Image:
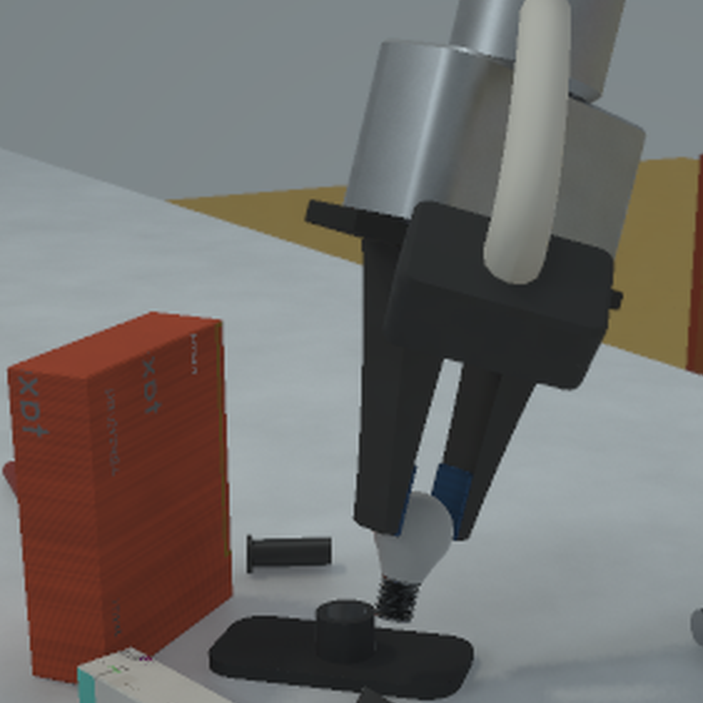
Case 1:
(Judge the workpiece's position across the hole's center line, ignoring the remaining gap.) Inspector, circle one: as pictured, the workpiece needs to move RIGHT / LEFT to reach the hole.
Left
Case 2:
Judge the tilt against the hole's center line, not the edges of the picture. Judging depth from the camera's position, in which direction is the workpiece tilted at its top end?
Away from the camera's position
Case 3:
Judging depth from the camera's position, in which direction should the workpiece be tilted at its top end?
Toward the camera's position
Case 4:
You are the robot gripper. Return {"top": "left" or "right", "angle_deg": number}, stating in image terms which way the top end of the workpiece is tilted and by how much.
{"top": "right", "angle_deg": 13.8}
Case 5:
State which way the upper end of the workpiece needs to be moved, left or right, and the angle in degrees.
Left, 13.8 degrees
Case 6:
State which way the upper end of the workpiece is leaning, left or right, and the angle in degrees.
Right, 13.8 degrees
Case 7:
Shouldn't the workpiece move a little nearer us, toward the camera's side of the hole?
No
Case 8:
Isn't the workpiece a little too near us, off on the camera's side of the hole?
Yes
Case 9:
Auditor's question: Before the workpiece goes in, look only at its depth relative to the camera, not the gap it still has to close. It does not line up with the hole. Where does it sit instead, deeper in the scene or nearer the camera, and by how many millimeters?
Nearer the camera, 17.1 mm
